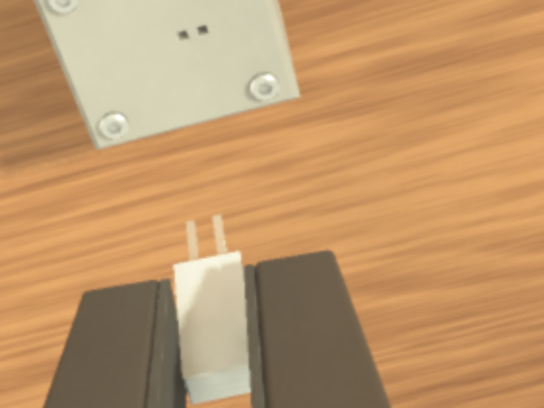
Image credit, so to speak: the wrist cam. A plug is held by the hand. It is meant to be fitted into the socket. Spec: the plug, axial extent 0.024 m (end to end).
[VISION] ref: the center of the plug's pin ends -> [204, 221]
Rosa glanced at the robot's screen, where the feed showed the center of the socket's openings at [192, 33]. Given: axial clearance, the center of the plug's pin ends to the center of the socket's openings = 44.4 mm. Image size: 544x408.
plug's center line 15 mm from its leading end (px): [215, 316]
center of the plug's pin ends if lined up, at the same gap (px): [198, 205]
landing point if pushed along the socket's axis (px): [196, 46]

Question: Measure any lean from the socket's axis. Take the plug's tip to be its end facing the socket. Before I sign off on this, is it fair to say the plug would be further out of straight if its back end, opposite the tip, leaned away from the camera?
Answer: Yes

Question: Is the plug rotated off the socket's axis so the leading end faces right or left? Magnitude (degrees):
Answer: 3.3° left

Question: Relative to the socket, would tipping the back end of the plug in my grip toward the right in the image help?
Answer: No

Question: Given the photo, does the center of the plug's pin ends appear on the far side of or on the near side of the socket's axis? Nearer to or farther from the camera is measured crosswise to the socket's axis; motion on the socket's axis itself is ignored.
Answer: far side

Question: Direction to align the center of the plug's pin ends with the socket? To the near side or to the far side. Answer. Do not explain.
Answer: near side

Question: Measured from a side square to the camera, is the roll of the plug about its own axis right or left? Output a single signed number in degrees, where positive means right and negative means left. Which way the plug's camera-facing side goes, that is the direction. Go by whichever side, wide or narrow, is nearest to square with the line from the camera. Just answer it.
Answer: -5.4
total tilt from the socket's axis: 4.7°
